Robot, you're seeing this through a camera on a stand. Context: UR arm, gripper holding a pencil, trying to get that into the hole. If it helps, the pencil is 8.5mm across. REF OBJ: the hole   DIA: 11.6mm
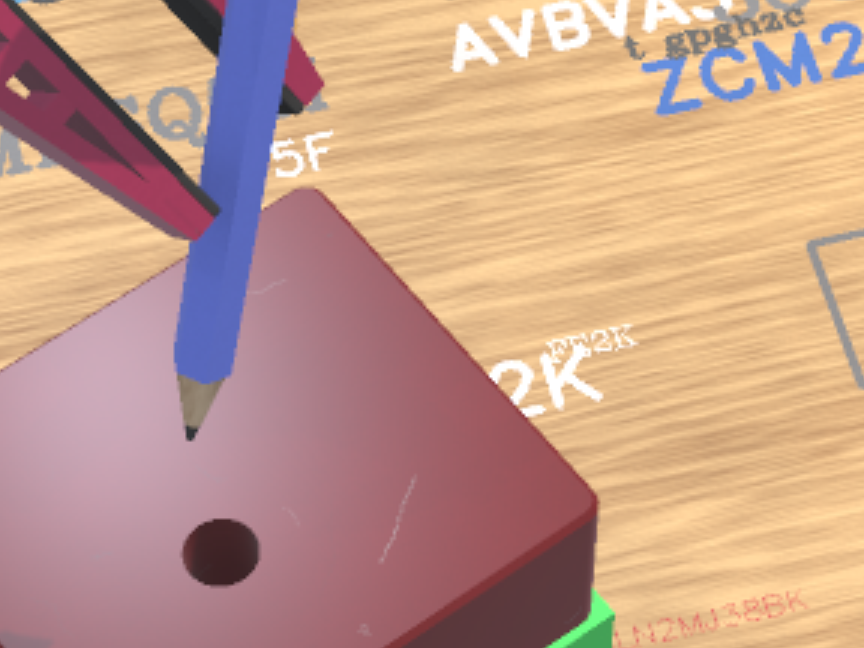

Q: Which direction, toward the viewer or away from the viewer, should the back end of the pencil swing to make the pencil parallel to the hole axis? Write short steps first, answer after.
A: Bottom at [189, 439]
50 mm back along its center line: [241, 126]
If it were straight, that would be at [140, 202]
The difference has a component of 74.6 px away from the viewer
At about 6.79 px/mm, that's 74.6 / 6.79 = 11.0 mm
Its back end leans asin(11.0 / 50) = 13° that way, so its bottom points toward the viewer
Answer: Toward
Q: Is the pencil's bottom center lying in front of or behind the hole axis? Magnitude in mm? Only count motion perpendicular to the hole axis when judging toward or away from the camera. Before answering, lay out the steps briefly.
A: Bottom at [189, 439], hole at [221, 552]
Gap along the axis ≈ 30.0 mm
Pushed straight in, it lands at [213, 552]
Its miss has a component of 1.7 px away from the viewer
Scale that way ≈ 5.87 px/mm
Offset = 1.7 / 5.87 = 0.3 mm
Answer: 0.3 mm behind
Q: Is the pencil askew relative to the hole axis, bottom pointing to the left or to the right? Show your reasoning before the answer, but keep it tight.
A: Bottom at [189, 439]
50 mm back along its center line: [241, 126]
If it were straight, that would be at [140, 202]
The difference has a component of 116.0 px to the right
At about 8.42 px/mm, that's 116.0 / 8.42 = 13.8 mm
Its back end leans asin(13.8 / 50) = 16° that way, so its bottom points to the left
Answer: Left
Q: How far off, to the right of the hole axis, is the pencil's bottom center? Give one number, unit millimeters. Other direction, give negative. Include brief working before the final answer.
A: Bottom at [189, 439], hole at [221, 552]
Gap along the axis ≈ 30.0 mm
Pushed straight in, it lands at [213, 552]
Its miss has a component of 7.5 px to the left
Scale that way ≈ 6.78 px/mm
Offset = 7.5 / 6.78 = 1.1 mm
Answer: -1.1
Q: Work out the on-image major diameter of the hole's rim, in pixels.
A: 78
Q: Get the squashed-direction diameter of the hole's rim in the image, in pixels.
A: 67
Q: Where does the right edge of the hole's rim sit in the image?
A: [259, 544]
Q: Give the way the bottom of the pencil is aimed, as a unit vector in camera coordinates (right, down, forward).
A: [-0.20, 0.61, 0.77]
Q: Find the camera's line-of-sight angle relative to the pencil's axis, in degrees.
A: 49
